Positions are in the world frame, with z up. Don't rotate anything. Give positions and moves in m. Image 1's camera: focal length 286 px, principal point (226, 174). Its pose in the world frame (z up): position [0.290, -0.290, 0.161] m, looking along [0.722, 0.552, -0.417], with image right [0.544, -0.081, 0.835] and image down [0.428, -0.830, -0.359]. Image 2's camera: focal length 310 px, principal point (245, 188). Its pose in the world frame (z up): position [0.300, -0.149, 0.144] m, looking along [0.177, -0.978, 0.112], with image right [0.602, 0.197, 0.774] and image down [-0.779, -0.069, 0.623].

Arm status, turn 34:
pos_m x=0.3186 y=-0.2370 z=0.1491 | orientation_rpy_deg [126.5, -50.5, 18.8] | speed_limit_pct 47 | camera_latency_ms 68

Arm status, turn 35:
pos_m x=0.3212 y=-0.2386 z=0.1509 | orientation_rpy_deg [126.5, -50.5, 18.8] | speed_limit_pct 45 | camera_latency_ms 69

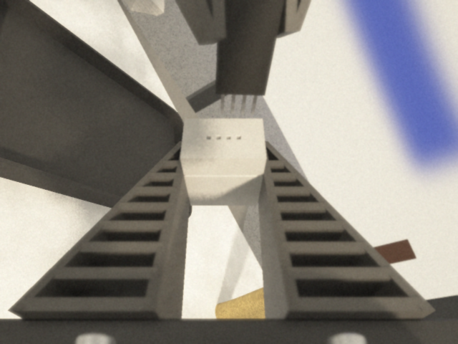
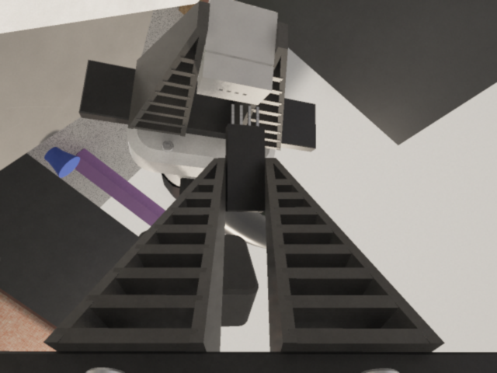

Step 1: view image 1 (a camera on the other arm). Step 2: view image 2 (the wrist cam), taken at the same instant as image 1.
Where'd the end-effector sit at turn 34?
x=0.3186 y=-0.2370 z=0.1491
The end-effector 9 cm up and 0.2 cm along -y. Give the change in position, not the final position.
x=0.0000 y=-0.0020 z=0.0900
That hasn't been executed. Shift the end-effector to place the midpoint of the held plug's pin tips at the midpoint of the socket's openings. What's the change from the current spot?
x=0.0022 y=-0.0032 z=-0.0058
